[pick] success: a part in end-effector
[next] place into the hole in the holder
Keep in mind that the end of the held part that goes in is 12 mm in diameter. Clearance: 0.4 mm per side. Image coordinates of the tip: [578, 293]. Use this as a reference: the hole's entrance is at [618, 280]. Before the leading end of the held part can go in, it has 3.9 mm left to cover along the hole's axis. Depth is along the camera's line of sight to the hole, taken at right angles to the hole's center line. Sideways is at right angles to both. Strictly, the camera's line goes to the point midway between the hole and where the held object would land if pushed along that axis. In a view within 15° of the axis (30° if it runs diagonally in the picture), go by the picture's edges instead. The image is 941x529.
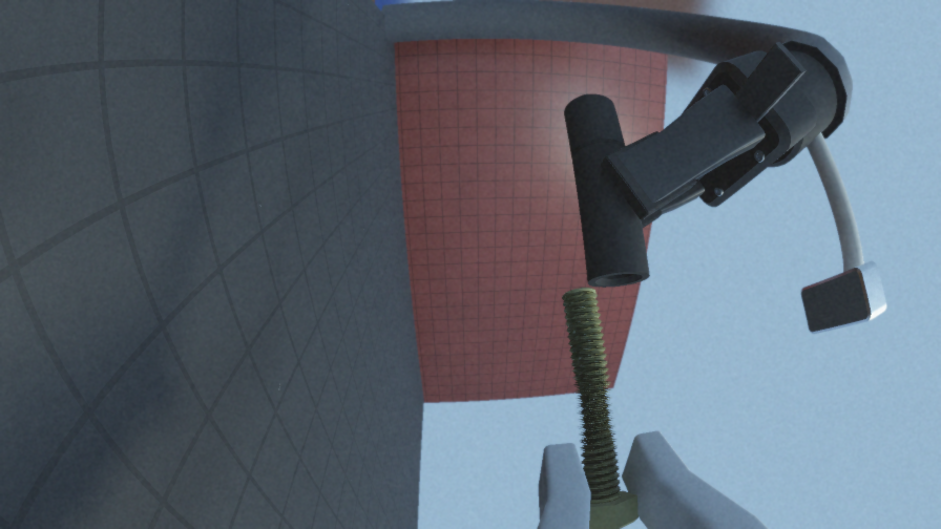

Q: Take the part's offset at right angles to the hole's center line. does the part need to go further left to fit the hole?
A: no
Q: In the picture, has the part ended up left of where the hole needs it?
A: Yes
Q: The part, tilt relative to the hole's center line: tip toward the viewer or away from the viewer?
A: away
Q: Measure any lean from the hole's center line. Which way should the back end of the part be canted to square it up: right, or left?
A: It should be canted left.
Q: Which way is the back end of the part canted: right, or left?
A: It's canted right.
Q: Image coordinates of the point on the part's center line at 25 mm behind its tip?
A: [589, 367]
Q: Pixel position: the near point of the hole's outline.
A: [619, 275]
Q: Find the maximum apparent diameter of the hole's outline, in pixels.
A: 36
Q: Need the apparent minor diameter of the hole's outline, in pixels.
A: 8
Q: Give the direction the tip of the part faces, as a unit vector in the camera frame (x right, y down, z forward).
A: [-0.05, -0.90, 0.42]
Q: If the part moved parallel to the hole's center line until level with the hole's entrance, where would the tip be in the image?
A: [577, 282]
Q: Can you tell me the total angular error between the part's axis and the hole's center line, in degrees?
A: 9
